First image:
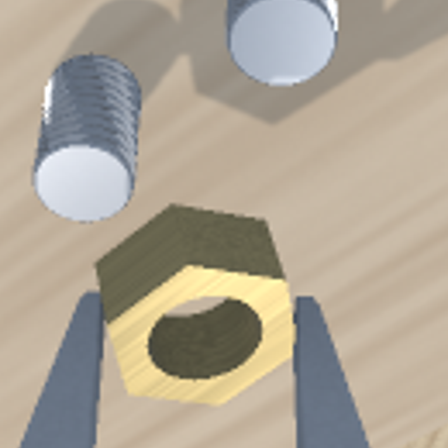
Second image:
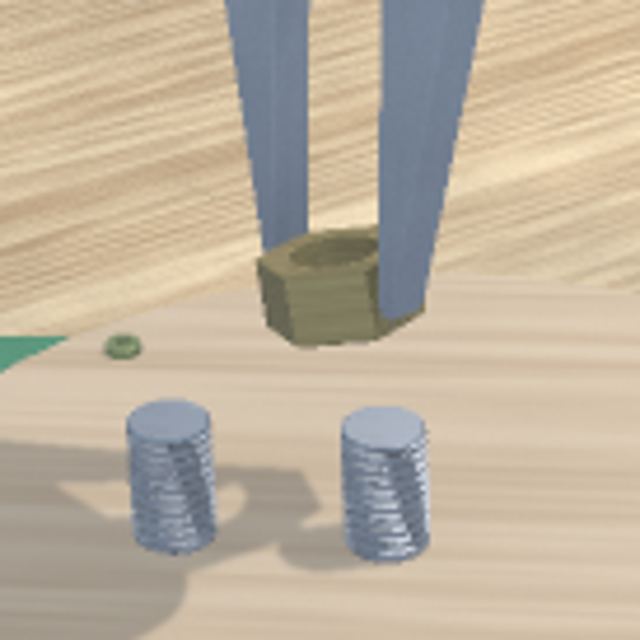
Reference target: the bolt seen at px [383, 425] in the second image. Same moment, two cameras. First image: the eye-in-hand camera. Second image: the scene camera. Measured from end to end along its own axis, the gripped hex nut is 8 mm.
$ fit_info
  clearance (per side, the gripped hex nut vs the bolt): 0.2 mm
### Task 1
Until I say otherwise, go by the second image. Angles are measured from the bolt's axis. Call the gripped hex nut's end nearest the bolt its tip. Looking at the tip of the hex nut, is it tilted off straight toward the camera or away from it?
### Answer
Toward

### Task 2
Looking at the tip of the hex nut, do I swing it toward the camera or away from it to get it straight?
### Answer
Away

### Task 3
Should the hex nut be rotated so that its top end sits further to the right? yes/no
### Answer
yes

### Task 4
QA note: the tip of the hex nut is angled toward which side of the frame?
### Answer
Right

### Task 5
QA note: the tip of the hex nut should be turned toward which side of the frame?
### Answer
Left

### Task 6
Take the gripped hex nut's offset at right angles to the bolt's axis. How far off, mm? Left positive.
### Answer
3.7 mm

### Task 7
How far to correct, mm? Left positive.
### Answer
-3.7 mm

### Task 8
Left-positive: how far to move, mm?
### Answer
-3.7 mm

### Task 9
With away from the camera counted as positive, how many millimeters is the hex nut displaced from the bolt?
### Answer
10.4 mm
